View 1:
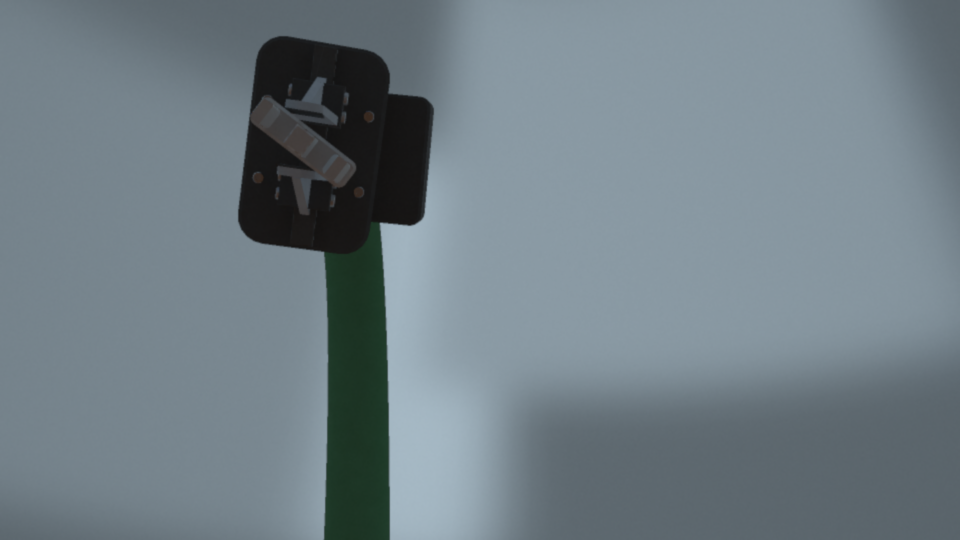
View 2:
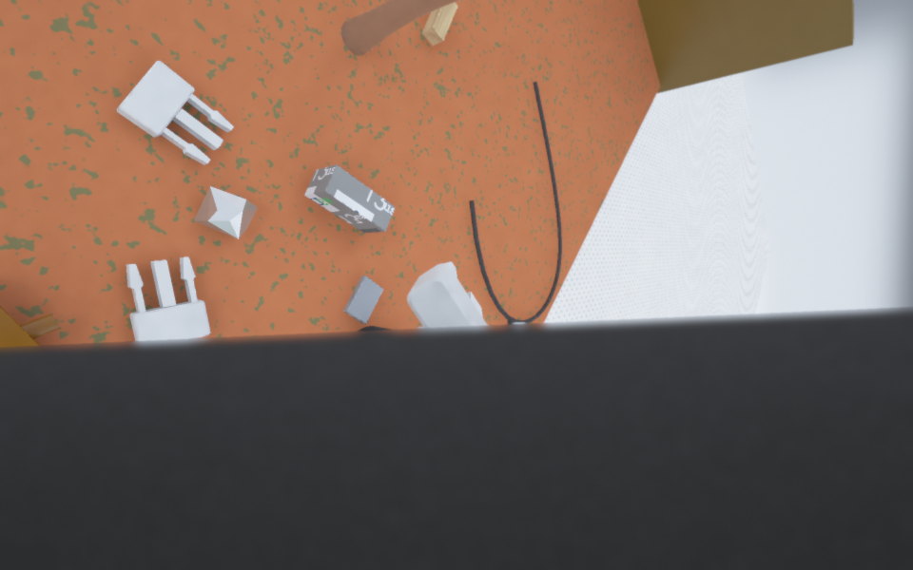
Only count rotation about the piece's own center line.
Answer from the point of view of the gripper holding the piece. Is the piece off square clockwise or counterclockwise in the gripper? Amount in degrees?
counterclockwise, 30 deg

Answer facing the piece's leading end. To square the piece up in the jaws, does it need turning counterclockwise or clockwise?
counterclockwise

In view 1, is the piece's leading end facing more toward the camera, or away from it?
toward

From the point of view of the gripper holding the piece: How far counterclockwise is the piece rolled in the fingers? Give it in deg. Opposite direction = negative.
+30

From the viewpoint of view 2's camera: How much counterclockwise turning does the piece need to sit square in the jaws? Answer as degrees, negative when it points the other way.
-30
